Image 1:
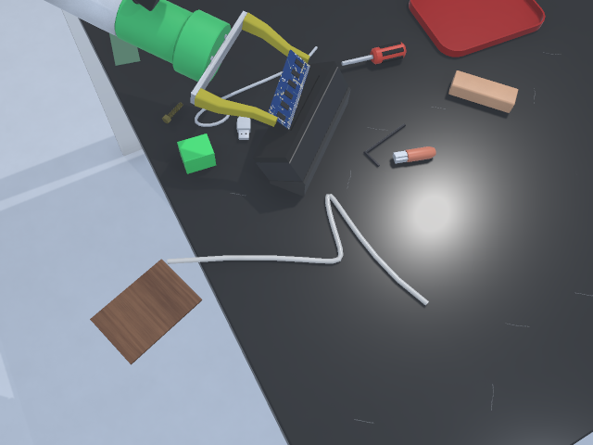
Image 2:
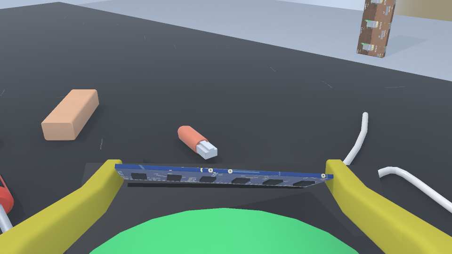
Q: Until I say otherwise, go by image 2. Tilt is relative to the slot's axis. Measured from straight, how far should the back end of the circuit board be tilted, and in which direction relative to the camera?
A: 16°, away from the camera

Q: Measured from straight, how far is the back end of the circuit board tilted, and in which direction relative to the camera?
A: 16°, toward the camera

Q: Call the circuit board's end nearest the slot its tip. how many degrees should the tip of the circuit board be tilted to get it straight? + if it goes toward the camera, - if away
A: +16°

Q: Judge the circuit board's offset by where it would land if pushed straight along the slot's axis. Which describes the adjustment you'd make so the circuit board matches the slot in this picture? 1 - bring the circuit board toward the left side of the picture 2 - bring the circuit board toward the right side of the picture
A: 1

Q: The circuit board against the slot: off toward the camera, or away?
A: toward the camera

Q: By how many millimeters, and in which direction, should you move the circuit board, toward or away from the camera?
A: 1.9 mm away from the camera

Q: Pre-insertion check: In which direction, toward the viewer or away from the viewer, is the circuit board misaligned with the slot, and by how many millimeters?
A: Toward the viewer, 1.9 mm

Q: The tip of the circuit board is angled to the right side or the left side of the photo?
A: It is angled to the left side.

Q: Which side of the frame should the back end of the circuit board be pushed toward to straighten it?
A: Left

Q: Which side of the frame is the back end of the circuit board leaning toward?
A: Right
